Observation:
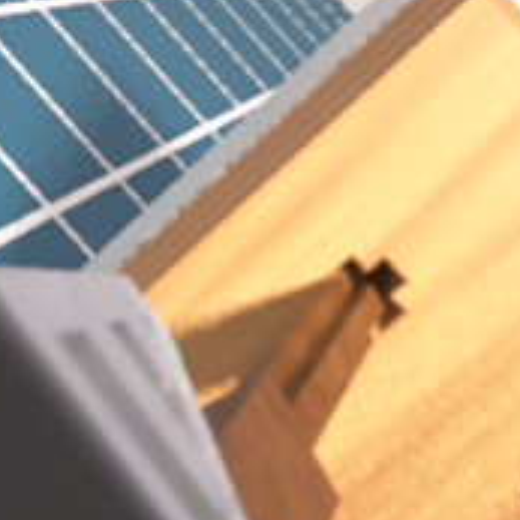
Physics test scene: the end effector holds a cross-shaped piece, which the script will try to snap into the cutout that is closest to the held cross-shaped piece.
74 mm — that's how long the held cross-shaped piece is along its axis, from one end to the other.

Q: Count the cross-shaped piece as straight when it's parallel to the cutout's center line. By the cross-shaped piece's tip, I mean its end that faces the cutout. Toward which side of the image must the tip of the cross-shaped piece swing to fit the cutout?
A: Left

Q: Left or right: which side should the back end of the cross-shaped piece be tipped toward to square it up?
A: Right

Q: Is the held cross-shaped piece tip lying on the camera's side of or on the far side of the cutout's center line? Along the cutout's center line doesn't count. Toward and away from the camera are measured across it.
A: far side

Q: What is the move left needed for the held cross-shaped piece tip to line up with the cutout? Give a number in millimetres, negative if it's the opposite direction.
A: -1.9

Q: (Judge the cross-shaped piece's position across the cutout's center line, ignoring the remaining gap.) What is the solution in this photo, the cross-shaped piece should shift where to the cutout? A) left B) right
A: B

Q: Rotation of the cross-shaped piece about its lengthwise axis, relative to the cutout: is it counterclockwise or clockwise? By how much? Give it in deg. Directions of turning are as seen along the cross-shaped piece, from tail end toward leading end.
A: 13° clockwise

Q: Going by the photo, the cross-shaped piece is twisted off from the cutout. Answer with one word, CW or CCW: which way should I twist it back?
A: CCW

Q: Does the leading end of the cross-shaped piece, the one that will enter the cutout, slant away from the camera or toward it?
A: away

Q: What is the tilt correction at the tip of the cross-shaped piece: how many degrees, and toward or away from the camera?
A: 8° toward the camera
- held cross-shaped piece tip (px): (345, 313)
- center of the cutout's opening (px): (365, 296)
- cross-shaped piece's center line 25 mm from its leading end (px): (304, 373)
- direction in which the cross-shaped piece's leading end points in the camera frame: [0.22, -0.23, 0.95]
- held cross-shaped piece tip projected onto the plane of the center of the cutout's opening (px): (346, 304)
